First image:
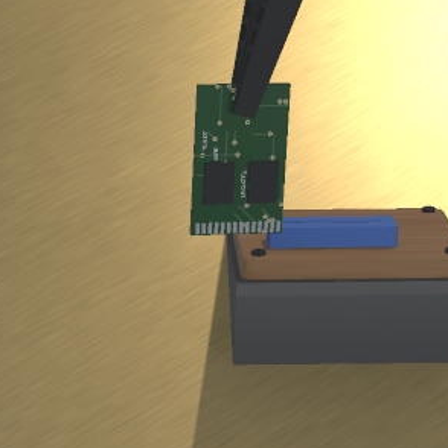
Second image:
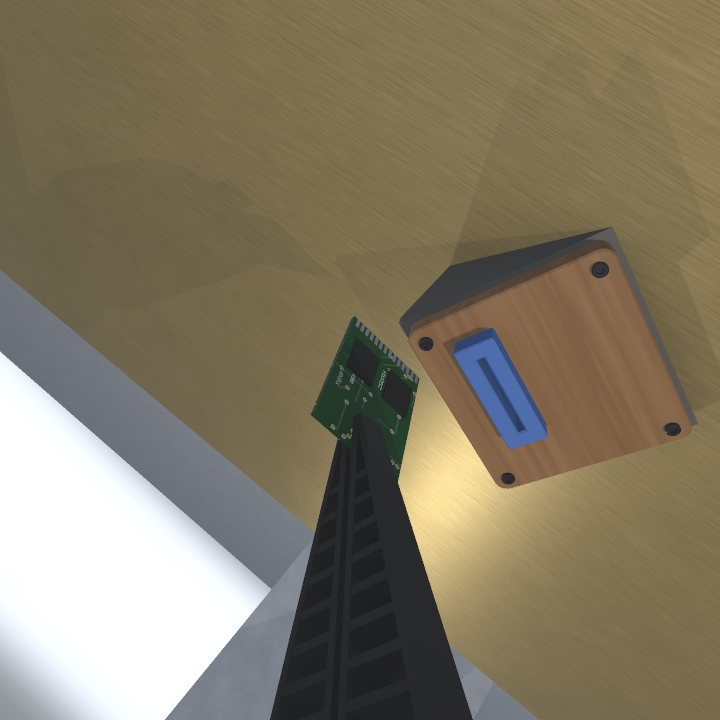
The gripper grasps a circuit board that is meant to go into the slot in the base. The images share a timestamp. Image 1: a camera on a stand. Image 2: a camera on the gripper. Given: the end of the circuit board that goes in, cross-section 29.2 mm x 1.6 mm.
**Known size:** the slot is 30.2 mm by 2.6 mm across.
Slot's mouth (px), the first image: (331, 221)
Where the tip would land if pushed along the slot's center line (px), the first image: (235, 240)
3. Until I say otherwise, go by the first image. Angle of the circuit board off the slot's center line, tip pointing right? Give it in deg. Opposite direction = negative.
-3
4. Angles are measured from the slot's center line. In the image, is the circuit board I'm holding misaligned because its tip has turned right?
No
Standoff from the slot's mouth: 2.1 mm
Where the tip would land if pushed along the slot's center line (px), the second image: (387, 345)
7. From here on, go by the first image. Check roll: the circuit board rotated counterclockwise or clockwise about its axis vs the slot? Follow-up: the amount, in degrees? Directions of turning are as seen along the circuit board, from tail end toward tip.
13° counterclockwise
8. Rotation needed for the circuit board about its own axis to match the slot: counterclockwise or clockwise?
Clockwise
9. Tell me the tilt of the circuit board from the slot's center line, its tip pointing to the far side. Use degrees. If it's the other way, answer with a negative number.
1
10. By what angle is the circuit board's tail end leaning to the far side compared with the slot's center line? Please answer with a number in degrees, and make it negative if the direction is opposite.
-1
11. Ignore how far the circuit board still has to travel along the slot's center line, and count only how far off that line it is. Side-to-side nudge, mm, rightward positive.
30.2 mm
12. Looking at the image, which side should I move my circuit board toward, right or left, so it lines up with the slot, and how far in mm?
Right, 30.2 mm
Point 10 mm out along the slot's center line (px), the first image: (332, 190)
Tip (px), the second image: (386, 348)
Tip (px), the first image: (235, 233)
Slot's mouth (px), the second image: (501, 397)
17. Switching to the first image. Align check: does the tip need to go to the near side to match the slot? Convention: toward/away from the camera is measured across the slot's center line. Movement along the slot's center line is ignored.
No
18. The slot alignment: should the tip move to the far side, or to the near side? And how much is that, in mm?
26.0 mm to the far side
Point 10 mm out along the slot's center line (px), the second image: (501, 415)
